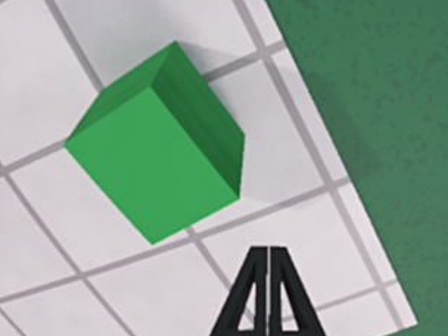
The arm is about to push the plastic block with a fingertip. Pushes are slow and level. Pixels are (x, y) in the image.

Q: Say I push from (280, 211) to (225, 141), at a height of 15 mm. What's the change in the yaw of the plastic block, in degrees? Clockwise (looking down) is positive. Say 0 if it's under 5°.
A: -18
